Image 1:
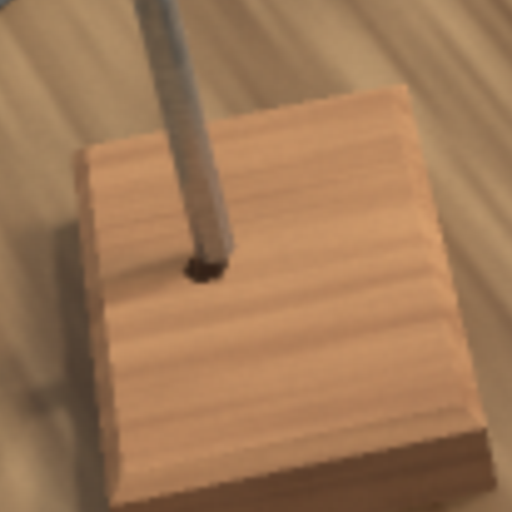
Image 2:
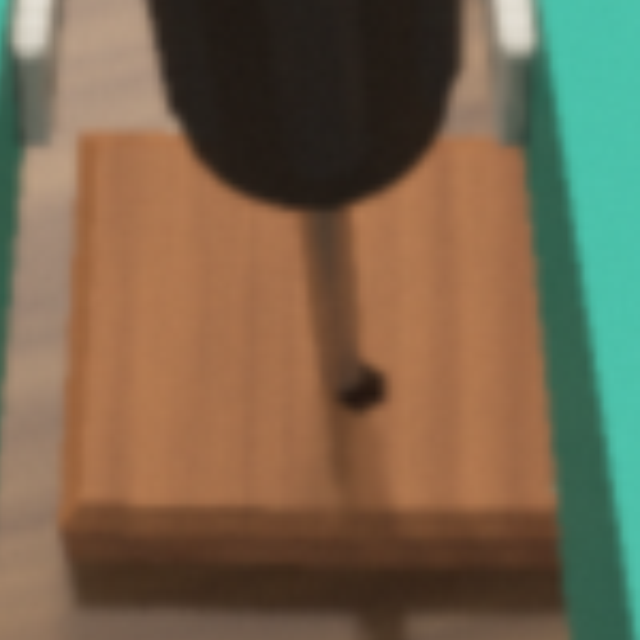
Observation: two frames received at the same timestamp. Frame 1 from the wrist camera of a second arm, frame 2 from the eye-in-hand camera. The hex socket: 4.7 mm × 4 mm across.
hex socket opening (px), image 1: x=205, y=268
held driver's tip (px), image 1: x=216, y=253
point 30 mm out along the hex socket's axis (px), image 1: x=135, y=14
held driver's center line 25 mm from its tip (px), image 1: x=163, y=35
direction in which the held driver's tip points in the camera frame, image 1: [0.09, 0.68, 0.73]
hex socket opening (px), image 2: x=360, y=387
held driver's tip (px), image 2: x=340, y=372
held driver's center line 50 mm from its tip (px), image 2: x=313, y=99
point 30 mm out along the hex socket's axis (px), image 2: x=370, y=247
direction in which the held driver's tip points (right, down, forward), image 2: [0.05, 0.59, 0.80]
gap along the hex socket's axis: 0.2 mm
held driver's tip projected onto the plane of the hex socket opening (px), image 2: x=340, y=373
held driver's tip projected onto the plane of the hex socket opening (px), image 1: x=216, y=254

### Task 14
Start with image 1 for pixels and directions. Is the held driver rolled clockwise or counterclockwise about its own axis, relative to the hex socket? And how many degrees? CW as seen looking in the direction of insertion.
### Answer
Can't tell exactly from this view: somewhere between 7 degrees clockwise and 23 degrees counterclockwise. A closer look or another angle would help.

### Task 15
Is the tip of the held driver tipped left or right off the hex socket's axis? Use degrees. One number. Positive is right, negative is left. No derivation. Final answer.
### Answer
-1

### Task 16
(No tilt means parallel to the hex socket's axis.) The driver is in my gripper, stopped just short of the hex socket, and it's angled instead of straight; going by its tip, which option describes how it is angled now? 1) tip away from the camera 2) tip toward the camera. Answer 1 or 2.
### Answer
2

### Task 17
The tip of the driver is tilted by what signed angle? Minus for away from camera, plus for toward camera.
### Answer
+3°

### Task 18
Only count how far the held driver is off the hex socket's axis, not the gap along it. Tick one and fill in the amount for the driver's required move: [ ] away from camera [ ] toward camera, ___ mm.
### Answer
Toward camera, 1.4 mm

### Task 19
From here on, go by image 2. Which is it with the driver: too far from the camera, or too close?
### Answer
Too far from the camera, 1.1 mm.
